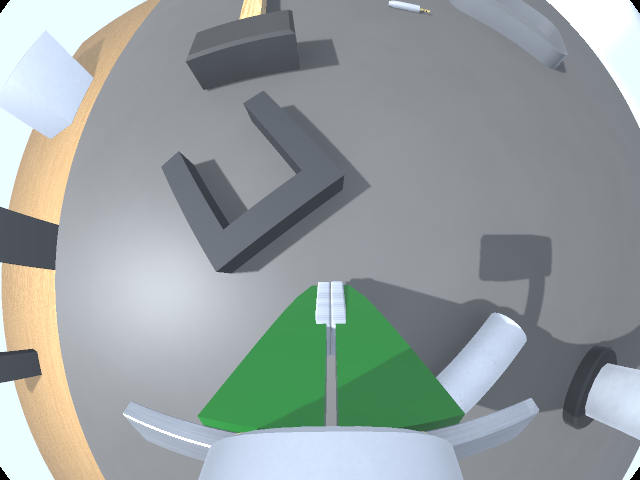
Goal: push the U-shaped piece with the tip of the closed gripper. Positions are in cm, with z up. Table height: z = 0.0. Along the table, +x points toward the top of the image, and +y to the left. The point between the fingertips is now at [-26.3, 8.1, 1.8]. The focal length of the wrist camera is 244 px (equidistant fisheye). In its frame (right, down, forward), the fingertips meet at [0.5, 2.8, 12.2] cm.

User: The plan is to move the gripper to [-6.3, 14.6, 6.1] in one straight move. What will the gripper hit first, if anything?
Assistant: Nothing

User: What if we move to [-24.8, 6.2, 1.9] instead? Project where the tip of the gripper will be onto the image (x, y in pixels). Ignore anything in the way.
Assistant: [366, 265]
